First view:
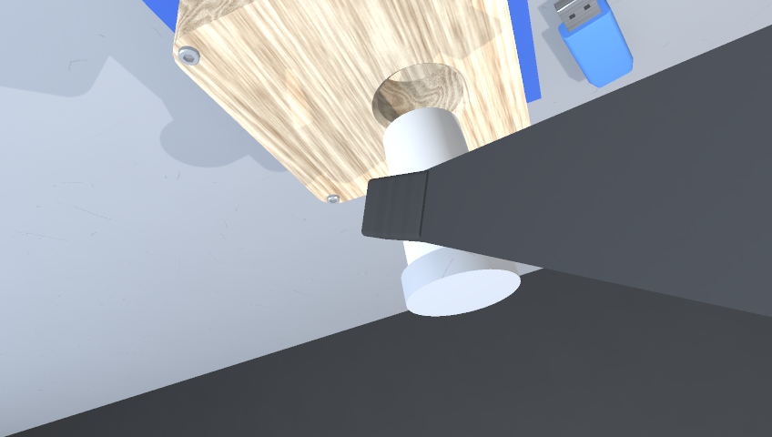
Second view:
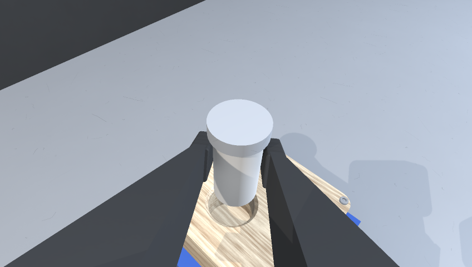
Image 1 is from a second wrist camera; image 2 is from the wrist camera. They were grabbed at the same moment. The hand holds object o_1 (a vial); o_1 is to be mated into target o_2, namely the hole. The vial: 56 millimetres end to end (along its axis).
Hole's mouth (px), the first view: (421, 101)
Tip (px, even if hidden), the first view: (421, 133)
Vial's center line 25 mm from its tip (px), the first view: (437, 197)
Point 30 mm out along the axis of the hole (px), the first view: (437, 175)
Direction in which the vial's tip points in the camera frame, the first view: [-0.16, -0.85, 0.51]
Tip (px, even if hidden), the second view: (235, 188)
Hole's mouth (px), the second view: (231, 202)
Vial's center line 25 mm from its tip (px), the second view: (236, 162)
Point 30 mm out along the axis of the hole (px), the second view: (234, 172)
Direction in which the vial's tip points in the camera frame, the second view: [-0.04, 0.69, 0.72]
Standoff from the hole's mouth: 12.4 mm
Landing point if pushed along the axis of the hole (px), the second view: (233, 200)
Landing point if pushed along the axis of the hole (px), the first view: (415, 104)
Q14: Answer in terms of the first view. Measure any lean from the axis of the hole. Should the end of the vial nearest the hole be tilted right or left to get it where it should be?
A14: right
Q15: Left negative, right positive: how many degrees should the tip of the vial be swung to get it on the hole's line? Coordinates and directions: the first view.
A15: 2°
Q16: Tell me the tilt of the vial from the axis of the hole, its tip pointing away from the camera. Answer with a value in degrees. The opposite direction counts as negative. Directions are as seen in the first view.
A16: 1
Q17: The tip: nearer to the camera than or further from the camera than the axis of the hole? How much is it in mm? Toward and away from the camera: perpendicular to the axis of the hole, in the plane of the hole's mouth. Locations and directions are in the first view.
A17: 0.6 mm further
